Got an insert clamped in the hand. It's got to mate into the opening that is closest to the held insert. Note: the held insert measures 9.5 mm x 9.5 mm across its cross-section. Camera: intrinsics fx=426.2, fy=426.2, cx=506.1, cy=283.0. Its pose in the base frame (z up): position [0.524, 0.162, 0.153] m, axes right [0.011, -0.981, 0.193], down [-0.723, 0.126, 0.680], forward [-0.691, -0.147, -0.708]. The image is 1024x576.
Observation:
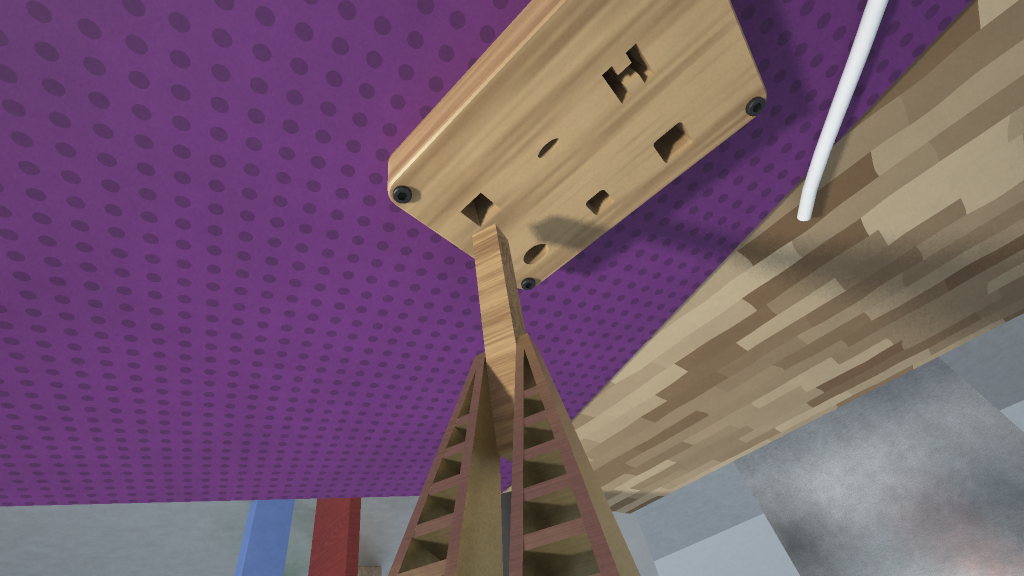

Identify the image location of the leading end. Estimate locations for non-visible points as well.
(490, 236)

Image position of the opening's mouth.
(480, 210)

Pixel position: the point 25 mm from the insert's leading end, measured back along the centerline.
(498, 288)

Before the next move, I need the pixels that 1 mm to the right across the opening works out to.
2.7

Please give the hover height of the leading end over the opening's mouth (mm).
12.3

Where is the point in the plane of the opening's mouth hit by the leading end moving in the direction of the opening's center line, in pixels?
(484, 216)

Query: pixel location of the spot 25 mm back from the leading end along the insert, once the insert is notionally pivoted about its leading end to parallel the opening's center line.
(503, 283)

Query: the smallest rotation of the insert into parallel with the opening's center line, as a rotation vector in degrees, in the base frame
[4, 5, 0]

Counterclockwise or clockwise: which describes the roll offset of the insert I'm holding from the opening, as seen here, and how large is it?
Clockwise, 13°.

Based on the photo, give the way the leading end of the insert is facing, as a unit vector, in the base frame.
[0.08, -0.06, -0.99]

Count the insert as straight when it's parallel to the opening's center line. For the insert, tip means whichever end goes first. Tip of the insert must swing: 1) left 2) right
1

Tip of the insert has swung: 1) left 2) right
2

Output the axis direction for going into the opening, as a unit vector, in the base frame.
[0.00, 0.00, -1.00]

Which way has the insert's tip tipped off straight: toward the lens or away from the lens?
Toward the lens, by 4°.

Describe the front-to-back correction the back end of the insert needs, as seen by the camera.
Leaning toward the camera

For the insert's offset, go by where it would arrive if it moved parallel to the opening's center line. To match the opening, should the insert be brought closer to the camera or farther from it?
Closer

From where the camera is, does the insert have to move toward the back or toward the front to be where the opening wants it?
front

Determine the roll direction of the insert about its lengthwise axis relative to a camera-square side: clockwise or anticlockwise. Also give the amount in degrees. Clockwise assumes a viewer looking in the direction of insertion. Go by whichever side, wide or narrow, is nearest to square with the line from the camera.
23 degrees anticlockwise
